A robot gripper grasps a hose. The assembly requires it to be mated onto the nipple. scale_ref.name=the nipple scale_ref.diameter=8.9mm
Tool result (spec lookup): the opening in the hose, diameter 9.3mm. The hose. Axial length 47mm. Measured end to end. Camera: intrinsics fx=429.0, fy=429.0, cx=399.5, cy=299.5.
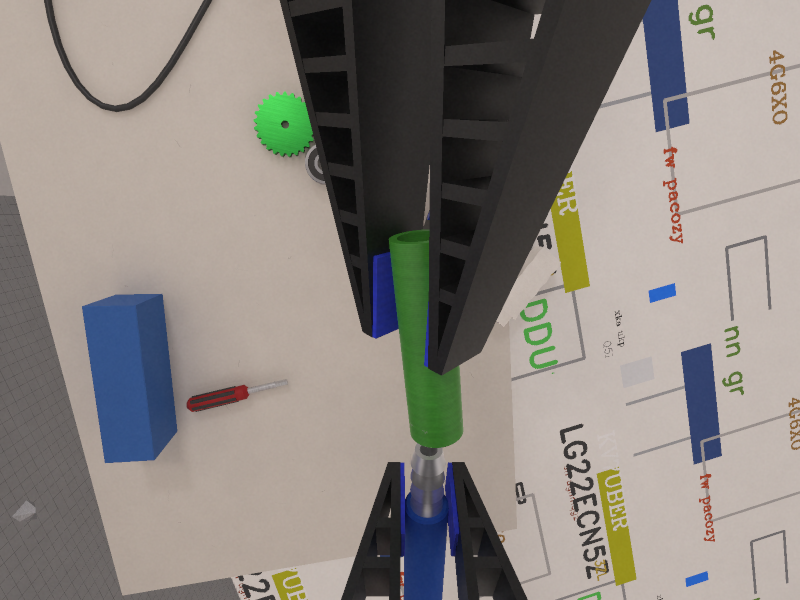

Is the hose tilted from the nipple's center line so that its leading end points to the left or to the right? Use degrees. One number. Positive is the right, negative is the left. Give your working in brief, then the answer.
Leading end at (436, 430)
30 mm back along its center line: (426, 313)
If it were straight, that would be at (442, 318)
The difference has a component of 15.8 px to the left
At about 4.82 px/mm, that's 15.8 / 4.82 = 3.3 mm
Its tail end leans asin(3.3 / 30) = 6° that way, so its leading end points to the right
So: 6
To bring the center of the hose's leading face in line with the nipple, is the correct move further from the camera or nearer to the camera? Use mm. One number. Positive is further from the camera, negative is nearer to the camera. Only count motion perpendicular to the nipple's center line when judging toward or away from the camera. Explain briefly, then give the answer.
Leading end at (436, 430), nipple at (428, 449)
Gap along the axis ≈ 7.8 mm
Pushed straight on, it lands at (435, 455)
Its miss has a component of 5.6 px nearer to the camera
Scale that way ≈ 3.07 px/mm
Offset = 5.6 / 3.07 = 1.8 mm
So: 1.8
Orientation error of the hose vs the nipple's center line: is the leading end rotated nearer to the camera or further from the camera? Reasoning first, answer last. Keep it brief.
If it were straight, the hose would be seen about 47° from end-on
It's seen about 52° from end-on
Its tail end leans 52 - 47 = 5° further from the camera, so its leading end points nearer to the camera
So: nearer
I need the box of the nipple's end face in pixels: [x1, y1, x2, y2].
[414, 439, 442, 460]
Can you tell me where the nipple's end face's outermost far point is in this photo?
(429, 439)
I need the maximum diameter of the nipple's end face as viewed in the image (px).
28 px
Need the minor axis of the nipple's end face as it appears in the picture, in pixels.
21 px
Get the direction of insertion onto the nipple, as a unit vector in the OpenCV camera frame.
[0.00, 0.90, 0.44]
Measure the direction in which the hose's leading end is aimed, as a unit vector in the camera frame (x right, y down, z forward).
[0.10, 0.93, 0.35]
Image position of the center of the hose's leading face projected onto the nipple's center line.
(429, 425)
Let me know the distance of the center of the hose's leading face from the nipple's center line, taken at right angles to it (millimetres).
2.5 mm
